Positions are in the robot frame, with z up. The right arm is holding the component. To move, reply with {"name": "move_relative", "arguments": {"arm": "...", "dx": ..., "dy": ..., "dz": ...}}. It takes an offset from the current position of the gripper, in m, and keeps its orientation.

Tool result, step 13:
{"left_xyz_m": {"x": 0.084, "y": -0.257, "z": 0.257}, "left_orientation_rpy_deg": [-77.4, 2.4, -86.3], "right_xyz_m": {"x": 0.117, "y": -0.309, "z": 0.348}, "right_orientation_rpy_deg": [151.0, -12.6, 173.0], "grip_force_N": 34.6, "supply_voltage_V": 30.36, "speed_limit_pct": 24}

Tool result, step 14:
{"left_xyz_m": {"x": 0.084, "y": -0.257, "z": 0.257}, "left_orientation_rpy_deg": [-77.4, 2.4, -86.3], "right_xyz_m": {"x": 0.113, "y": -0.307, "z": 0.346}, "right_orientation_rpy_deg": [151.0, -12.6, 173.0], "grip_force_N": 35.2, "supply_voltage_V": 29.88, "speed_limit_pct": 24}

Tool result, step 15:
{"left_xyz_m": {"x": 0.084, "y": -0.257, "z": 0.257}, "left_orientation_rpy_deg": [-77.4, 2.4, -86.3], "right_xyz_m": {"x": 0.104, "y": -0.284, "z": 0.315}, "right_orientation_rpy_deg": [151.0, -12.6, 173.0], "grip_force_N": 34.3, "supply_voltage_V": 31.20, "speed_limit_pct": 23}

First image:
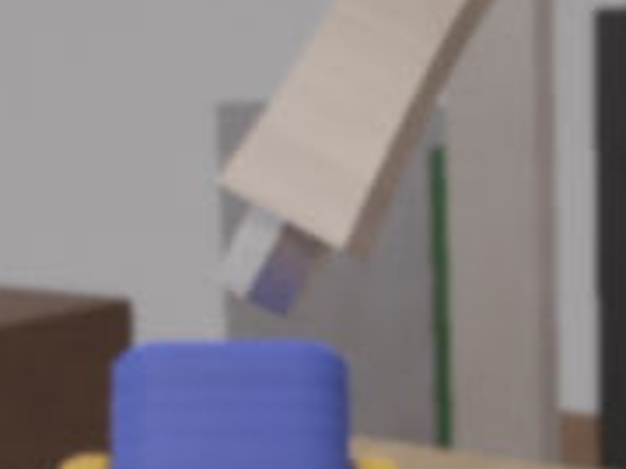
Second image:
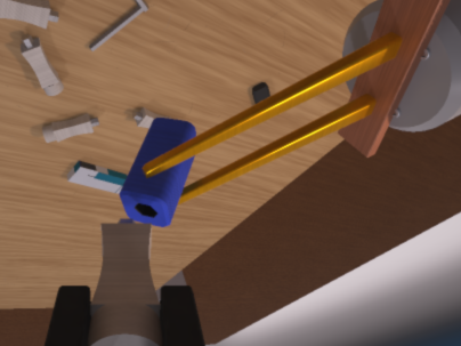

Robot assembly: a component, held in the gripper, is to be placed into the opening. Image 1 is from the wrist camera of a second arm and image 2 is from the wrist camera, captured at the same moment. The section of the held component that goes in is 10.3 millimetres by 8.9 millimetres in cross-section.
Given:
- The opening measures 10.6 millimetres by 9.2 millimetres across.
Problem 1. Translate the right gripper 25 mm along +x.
{"name": "move_relative", "arguments": {"arm": "right", "dx": 0.025, "dy": 0.000, "dz": 0.000}}
